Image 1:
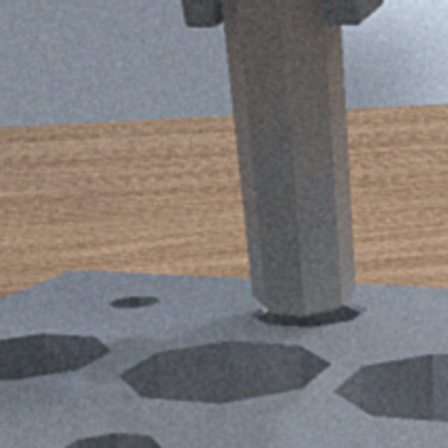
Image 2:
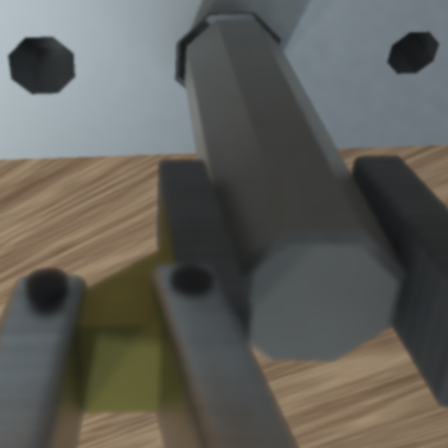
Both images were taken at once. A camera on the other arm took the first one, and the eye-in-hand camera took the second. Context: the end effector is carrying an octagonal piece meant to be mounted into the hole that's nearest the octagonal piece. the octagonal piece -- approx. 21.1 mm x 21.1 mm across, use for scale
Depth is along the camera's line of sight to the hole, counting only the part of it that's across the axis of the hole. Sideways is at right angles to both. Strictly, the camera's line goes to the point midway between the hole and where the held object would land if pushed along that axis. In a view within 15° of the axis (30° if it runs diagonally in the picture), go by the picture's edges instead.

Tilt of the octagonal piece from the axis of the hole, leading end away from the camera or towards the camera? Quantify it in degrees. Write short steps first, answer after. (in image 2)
Leading end at (231, 63)
50 mm back along its center line: (268, 171)
If it were straight, that would be at (277, 210)
The difference has a component of 37.1 px towards the camera
At about 4.31 px/mm, that's 37.1 / 4.31 = 8.6 mm
Its back end leans asin(8.6 / 50) = 10° that way, so its leading end points away from the camera
Answer: away, 10 degrees

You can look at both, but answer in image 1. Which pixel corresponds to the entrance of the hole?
(309, 312)

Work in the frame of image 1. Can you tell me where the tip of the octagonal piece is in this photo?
(304, 297)

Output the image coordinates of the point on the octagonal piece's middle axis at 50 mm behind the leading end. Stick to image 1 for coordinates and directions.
(285, 63)

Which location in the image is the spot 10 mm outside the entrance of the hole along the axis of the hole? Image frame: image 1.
(306, 267)

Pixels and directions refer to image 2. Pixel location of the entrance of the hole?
(226, 59)

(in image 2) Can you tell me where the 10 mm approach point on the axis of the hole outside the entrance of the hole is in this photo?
(233, 82)

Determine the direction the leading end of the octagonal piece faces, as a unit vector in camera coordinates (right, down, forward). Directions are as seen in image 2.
[0.05, -0.51, 0.86]

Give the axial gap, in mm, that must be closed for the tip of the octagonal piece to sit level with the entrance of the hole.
3.5 mm

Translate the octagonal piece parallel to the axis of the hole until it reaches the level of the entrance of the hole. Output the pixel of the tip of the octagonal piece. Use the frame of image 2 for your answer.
(228, 55)

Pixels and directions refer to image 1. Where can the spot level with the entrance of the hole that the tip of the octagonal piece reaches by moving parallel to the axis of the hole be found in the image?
(305, 313)

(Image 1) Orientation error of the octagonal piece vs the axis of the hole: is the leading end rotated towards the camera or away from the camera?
away

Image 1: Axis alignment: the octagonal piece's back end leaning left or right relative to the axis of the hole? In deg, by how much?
left, 1 degree
